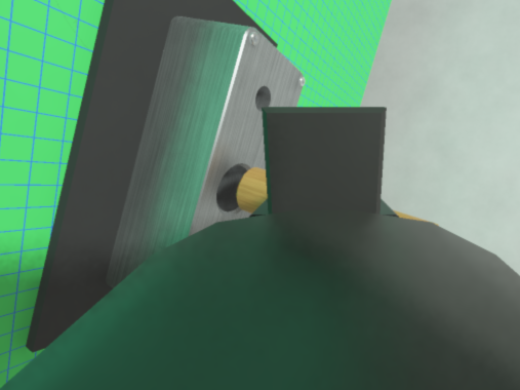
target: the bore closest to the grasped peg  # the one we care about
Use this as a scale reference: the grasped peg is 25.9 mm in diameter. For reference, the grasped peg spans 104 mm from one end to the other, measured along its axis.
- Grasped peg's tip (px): (249, 188)
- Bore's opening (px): (236, 190)
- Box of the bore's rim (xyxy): [218, 166, 252, 212]
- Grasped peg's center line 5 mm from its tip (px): (256, 190)
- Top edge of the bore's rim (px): (245, 167)
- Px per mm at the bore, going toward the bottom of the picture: 1.7
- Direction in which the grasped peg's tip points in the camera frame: [-0.91, -0.30, 0.29]
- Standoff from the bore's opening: 9.5 mm
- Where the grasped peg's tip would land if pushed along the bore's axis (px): (236, 183)
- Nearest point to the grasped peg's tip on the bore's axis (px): (249, 195)
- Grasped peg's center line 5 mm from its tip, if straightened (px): (255, 191)
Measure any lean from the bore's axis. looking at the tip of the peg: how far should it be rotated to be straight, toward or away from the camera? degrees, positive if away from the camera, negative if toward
+4°
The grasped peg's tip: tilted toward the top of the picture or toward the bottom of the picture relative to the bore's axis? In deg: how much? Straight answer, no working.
Down, 2°
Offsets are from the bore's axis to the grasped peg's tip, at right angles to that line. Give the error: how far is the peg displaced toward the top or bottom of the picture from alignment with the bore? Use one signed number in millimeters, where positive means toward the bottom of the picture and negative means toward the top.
-3.5 mm
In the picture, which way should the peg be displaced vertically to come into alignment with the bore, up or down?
Down
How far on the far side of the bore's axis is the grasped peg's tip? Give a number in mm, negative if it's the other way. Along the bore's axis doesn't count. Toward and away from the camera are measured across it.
-2.8
